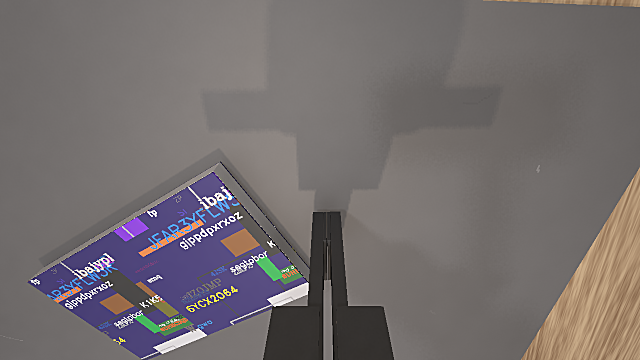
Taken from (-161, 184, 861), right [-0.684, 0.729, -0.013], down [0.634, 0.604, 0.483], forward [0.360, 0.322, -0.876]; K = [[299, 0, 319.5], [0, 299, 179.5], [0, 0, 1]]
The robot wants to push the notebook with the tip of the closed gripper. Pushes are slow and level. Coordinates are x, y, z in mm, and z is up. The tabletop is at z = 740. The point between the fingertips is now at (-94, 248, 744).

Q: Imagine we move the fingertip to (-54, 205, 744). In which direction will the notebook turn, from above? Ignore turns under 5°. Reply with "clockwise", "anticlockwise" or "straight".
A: anticlockwise
